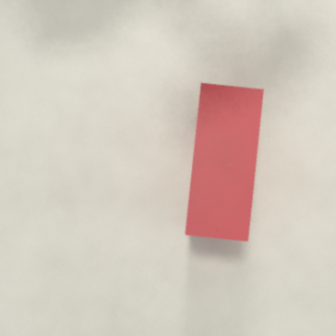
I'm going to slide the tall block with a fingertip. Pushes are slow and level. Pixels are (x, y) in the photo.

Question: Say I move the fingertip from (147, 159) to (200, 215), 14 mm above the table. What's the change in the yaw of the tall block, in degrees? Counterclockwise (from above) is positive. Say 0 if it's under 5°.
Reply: 18
